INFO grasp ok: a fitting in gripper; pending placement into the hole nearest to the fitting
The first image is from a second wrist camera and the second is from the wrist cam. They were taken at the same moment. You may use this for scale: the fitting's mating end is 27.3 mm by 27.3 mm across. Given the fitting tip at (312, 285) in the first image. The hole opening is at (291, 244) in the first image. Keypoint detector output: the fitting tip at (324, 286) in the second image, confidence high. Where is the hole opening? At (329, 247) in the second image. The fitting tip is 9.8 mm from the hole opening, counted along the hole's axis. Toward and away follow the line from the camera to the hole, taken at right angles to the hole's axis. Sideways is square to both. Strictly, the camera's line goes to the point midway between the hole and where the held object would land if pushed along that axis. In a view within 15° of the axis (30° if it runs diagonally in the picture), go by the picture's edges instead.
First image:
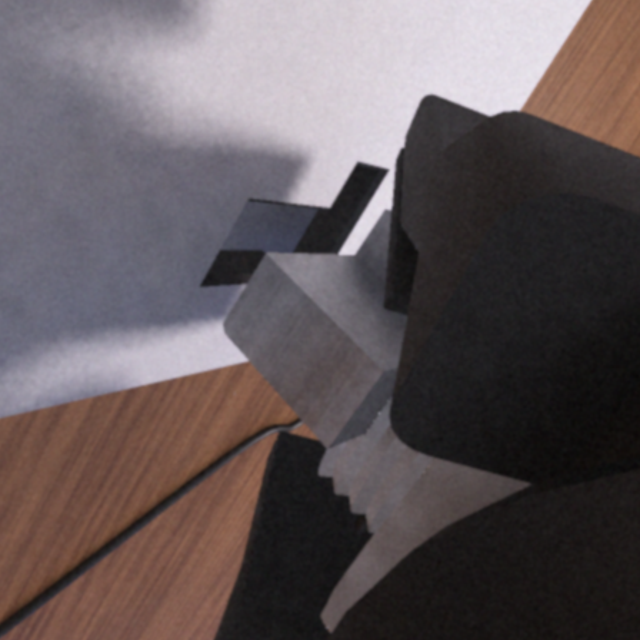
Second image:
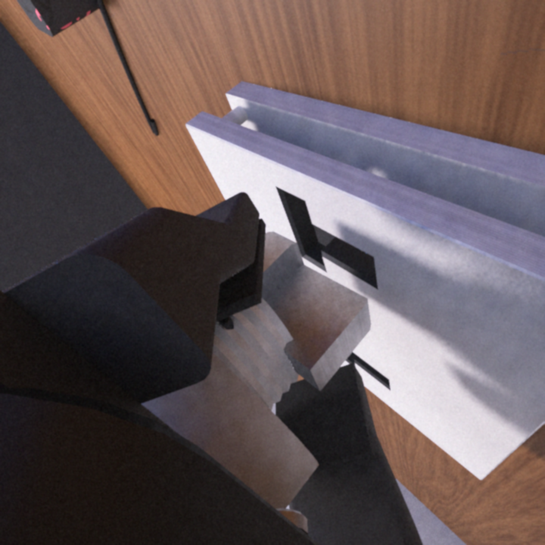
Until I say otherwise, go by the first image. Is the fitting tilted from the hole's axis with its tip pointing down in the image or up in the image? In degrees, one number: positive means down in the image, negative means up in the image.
-4
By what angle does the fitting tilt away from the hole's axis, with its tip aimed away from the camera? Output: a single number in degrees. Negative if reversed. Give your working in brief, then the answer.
Tip at (312, 285)
30 mm back along its center line: (478, 451)
If it were straight, that would be at (490, 438)
The difference has a component of 1.0 px towards the camera
At about 0.84 px/mm, that's 1.0 / 0.84 = 1.2 mm
Its rear end leans asin(1.2 / 30) = 2° that way, so its tip points away from the camera
Answer: 2
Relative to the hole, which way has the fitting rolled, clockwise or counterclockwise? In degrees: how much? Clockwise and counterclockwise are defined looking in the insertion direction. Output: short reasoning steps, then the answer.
Across its tip, its midline runs from (263, 359) to (364, 205)
Matched to the hole, that would run from (262, 359) to (365, 206)
So it's rolled about 1° counterclockwise
Answer: Counterclockwise, 1°
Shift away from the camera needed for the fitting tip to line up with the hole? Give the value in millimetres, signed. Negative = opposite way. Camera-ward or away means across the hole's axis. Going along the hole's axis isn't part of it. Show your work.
The first image: tip at (312, 285), hole at (291, 244)
The second image: tip at (324, 286), hole at (329, 247)
Let g be the gap along the axis, d the offset away from the first image's camera, and s the offset downward in the first image
s ≈ 2.5 mm
In the first image it looks 5.5 mm out along the axis: 0.88 g + 0.47 d - 0.01 s = 5.5
In the second image it looks 6.0 mm across the axis (down is positive): -0.98 d - 0.22 s = 6.0
Solving: g = 9.8 mm, d = -6.7 mm
Answer: 6.7
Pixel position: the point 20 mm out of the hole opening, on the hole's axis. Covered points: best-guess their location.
(392, 329)
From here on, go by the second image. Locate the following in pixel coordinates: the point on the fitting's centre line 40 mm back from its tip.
(205, 416)
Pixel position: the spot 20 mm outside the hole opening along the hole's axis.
(275, 300)
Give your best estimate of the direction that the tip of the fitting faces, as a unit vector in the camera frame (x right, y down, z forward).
[0.67, -0.67, 0.31]
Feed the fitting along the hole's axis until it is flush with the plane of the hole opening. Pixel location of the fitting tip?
(350, 260)
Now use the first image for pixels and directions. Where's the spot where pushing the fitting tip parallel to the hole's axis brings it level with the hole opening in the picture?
(262, 243)
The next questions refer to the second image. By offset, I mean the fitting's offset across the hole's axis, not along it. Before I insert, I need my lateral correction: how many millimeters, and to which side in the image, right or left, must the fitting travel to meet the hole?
6.1 mm, left
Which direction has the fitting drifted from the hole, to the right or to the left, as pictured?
It has drifted to the right.
